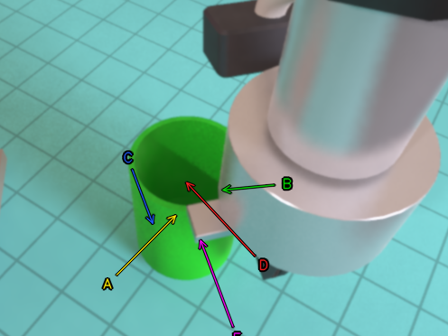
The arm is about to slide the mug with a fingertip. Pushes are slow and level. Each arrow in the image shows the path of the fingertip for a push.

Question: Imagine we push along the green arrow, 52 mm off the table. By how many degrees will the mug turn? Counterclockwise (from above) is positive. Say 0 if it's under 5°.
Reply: 0
